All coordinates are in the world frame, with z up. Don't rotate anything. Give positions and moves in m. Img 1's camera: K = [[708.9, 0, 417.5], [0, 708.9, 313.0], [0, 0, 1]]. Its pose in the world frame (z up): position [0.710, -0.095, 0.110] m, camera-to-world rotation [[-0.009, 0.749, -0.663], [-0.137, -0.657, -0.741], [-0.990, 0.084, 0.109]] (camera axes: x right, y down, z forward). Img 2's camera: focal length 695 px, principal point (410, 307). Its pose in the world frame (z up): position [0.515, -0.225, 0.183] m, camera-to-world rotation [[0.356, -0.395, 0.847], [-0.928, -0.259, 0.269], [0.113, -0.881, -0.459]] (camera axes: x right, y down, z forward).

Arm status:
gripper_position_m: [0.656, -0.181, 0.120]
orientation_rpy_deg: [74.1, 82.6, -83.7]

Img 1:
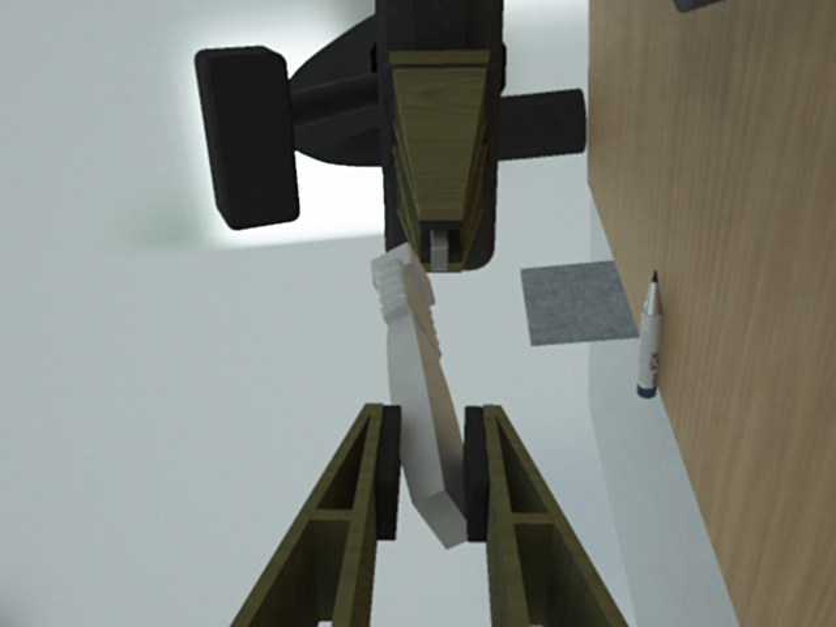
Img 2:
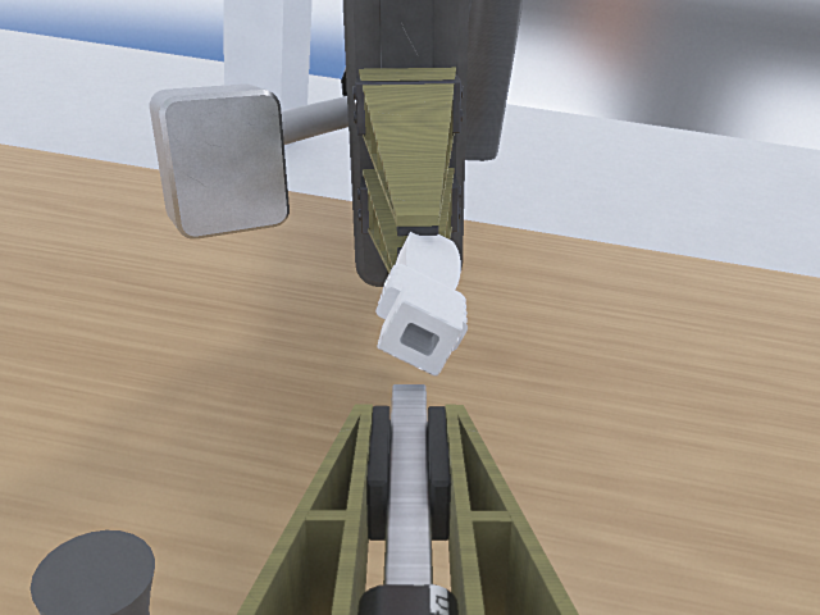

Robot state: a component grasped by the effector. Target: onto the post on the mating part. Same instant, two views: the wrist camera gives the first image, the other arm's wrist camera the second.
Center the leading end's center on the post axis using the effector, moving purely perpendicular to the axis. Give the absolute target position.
[0.656, -0.180, 0.112]

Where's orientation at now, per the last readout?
[74.1, 82.6, -83.7]
